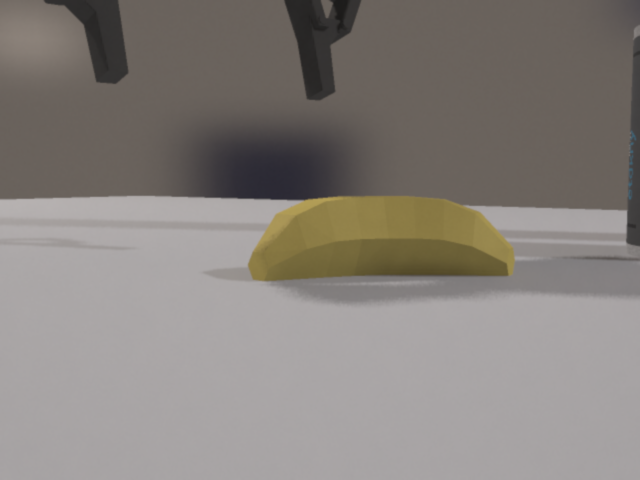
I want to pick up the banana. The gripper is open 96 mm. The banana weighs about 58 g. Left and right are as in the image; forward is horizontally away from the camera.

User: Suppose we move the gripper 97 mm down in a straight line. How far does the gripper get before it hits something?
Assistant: About 76 mm
